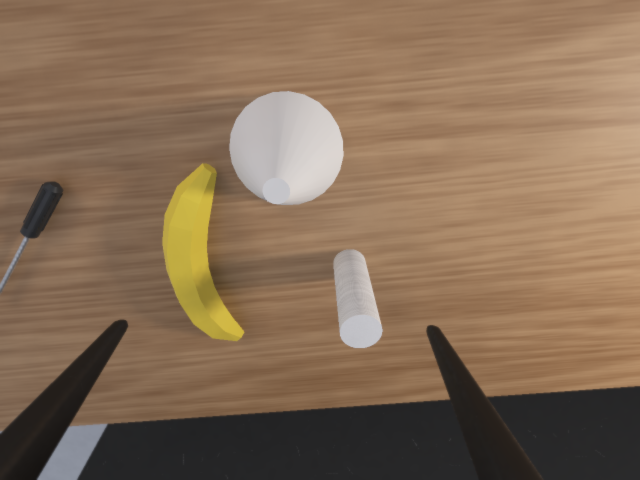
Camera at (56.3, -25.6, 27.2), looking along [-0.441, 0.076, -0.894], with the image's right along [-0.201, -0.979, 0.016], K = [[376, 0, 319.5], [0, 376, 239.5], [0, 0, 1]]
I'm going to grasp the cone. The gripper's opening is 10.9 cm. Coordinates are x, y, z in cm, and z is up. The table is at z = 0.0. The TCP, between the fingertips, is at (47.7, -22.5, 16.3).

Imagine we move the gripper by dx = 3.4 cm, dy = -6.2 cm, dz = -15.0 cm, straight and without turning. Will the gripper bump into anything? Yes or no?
Yes
